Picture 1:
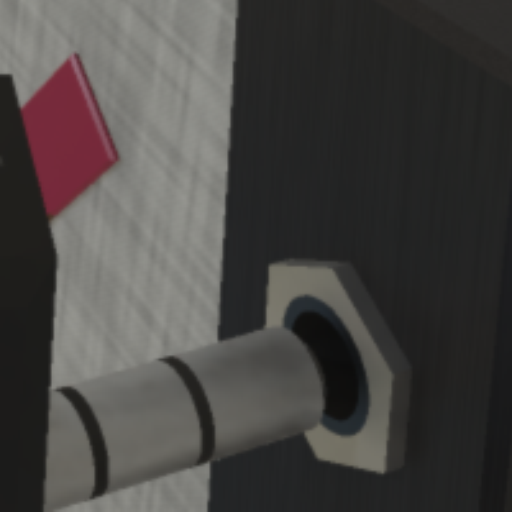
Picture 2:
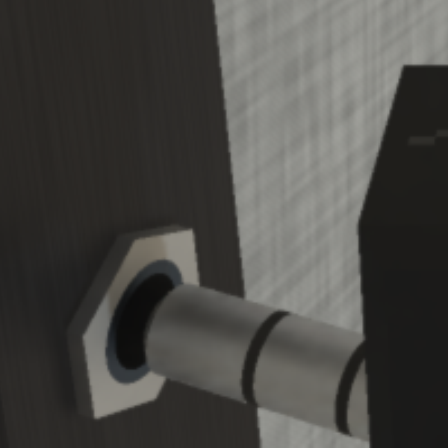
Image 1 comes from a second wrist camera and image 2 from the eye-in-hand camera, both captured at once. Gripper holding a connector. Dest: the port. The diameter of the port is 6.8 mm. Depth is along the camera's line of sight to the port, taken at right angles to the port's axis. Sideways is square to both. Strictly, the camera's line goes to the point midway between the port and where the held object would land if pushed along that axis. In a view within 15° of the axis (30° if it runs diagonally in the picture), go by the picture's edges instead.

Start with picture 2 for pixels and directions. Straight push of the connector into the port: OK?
Yes. It's lined up and straight, so slide it straight in.
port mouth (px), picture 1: [324, 364]
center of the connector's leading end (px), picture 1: [303, 374]
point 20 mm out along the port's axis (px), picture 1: [54, 446]
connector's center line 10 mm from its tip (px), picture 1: [171, 414]
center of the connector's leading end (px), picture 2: [163, 325]
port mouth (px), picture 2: [145, 320]
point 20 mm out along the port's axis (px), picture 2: [383, 392]
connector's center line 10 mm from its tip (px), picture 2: [280, 360]
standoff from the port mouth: 2 mm
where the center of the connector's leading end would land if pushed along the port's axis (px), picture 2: [144, 319]
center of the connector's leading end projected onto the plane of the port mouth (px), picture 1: [325, 367]
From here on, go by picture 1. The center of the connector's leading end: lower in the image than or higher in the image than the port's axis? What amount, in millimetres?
0 mm
